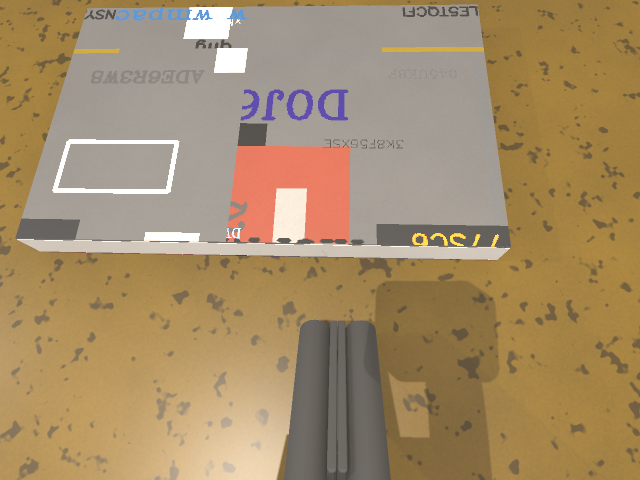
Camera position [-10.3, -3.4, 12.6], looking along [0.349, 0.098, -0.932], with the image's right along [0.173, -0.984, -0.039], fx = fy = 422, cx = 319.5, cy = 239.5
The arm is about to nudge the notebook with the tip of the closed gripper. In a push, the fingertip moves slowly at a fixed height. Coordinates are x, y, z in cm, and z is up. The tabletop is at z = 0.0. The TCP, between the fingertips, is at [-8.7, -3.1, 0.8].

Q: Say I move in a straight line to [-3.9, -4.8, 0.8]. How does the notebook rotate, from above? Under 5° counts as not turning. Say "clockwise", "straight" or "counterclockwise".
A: counterclockwise

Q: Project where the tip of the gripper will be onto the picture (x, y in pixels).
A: [417, 193]

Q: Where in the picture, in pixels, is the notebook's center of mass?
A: [271, 121]
